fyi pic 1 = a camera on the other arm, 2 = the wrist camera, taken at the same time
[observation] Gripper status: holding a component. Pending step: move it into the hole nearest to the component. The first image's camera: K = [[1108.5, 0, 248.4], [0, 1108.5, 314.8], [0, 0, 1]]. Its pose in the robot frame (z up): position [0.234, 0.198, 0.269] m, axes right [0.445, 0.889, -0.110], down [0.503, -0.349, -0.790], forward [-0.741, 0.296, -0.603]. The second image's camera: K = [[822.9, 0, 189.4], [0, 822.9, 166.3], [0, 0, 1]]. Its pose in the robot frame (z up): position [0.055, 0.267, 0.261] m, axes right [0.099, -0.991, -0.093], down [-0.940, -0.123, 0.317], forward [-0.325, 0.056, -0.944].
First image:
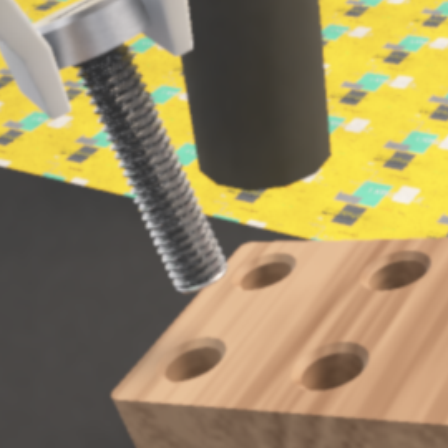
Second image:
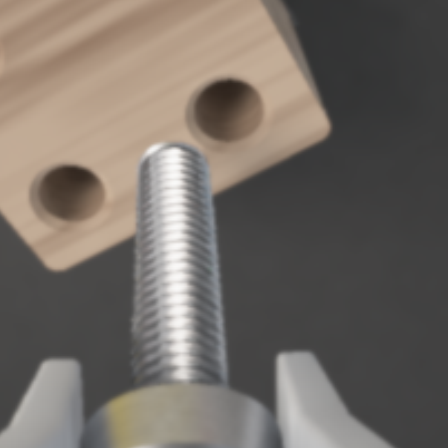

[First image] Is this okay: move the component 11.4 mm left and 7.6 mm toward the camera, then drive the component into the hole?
Not yet. Tilt the component's tail end 3 degrees right and 7 degrees toward the camera, pivoting on its leading end. Then make that move, and push it straight in.
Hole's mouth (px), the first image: [191, 359]
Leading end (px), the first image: [202, 279]
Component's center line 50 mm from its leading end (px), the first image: [126, 113]
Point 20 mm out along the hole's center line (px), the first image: [165, 299]
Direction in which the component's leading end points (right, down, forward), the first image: [0.38, 0.85, 0.38]
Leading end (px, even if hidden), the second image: [173, 168]
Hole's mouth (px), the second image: [229, 114]
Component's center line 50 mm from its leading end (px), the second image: [178, 352]
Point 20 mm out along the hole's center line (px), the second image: [235, 157]
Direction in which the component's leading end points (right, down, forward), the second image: [-0.03, -0.61, 0.79]
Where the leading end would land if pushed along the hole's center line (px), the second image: [172, 130]
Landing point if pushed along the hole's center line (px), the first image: [223, 331]
